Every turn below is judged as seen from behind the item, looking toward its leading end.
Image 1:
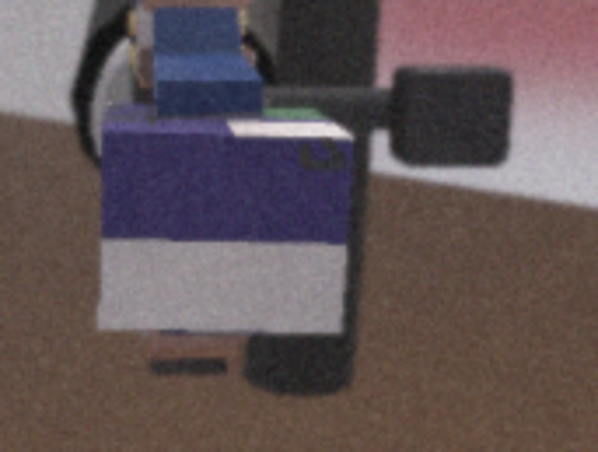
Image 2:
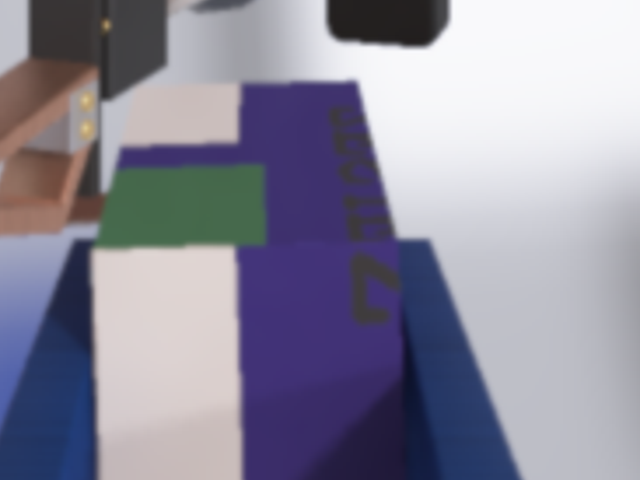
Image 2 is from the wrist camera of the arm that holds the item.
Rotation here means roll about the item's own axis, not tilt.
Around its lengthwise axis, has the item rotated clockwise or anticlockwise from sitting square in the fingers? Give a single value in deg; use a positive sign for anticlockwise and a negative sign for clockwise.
+2
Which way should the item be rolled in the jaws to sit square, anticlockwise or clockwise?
Clockwise
